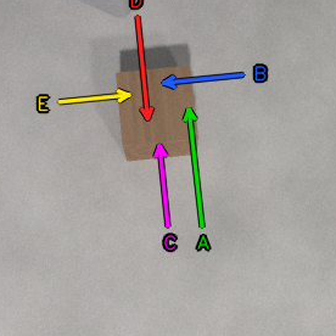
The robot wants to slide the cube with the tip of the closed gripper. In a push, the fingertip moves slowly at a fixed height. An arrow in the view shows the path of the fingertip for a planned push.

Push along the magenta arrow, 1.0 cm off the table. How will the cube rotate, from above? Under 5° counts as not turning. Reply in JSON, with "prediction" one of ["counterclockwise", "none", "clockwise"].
{"prediction": "none"}
